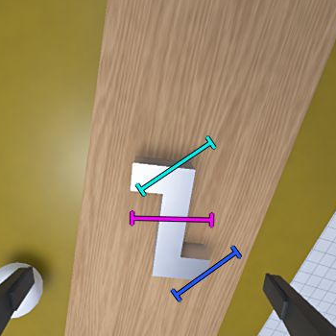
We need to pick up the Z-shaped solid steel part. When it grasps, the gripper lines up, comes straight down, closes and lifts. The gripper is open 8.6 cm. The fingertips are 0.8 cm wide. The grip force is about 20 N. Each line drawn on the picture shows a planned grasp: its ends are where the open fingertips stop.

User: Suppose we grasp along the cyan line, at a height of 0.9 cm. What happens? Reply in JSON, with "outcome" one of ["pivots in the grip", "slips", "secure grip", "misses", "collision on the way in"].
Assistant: {"outcome": "pivots in the grip"}
